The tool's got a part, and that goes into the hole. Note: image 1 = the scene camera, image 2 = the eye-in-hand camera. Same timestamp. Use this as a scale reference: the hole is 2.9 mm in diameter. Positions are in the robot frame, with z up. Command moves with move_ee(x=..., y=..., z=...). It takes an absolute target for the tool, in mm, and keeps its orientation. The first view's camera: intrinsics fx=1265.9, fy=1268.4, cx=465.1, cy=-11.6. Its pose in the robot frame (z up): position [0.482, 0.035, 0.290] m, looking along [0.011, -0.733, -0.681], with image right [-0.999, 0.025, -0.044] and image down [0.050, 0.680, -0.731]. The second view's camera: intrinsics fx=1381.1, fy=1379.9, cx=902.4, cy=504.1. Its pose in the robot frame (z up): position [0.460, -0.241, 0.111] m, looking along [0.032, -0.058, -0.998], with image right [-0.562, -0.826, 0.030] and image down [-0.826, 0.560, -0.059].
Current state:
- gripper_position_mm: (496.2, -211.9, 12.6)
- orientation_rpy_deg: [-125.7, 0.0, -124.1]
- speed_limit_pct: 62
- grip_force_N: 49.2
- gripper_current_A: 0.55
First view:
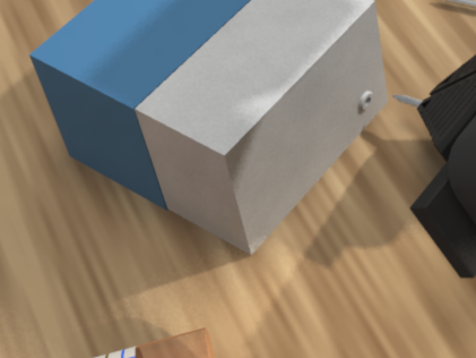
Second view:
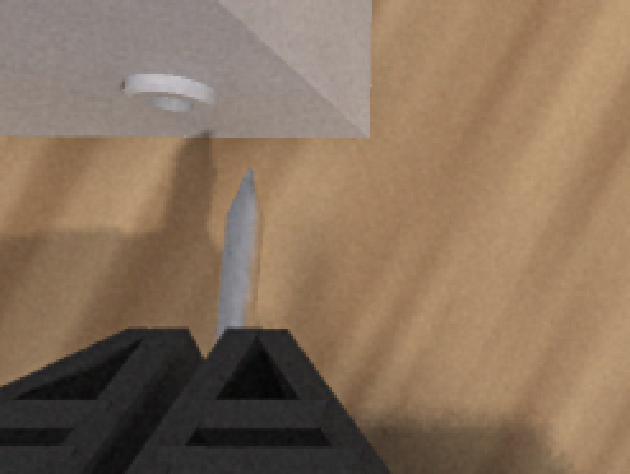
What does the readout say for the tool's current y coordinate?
-211.9
